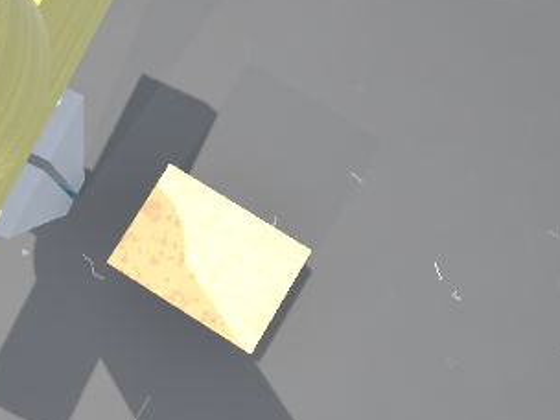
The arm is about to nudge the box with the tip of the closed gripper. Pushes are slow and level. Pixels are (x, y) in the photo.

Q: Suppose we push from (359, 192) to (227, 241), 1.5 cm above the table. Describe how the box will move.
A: It slides along with almost no turn.
